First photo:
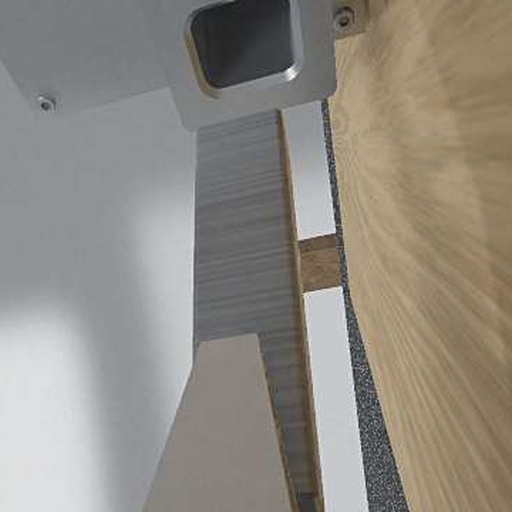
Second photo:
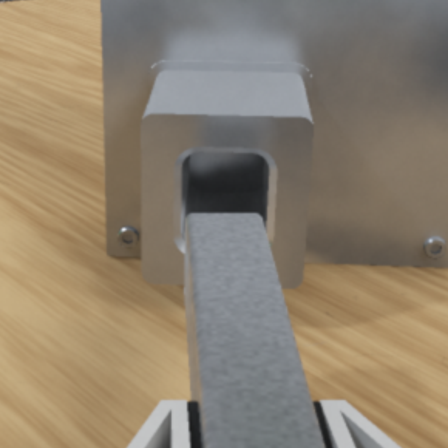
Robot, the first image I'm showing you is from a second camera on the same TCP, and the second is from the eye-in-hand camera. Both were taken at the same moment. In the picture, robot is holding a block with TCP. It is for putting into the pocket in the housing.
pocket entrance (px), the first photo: (245, 47)
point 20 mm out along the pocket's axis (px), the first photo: (250, 116)
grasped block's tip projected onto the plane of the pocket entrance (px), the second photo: (225, 196)

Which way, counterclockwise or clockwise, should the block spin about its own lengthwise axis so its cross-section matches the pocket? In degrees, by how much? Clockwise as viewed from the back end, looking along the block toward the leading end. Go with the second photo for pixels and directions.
0°
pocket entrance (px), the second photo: (224, 204)
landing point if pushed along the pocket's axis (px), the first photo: (237, 48)
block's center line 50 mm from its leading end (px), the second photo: (250, 429)

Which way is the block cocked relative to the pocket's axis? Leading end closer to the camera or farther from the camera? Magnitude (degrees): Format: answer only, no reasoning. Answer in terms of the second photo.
0°
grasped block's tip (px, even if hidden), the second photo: (222, 255)

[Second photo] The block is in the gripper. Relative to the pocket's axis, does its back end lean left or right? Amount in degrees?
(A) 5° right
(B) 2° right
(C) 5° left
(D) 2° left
A
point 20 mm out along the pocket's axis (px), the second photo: (222, 245)

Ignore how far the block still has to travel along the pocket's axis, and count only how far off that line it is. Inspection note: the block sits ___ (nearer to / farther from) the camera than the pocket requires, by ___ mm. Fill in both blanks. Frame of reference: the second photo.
Nearer to, 1.6 mm

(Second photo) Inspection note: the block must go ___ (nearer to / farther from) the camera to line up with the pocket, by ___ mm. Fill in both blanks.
Farther from, 1.6 mm
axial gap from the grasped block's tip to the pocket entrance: 27.7 mm
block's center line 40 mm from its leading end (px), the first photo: (251, 316)
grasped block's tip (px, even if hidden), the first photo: (243, 146)
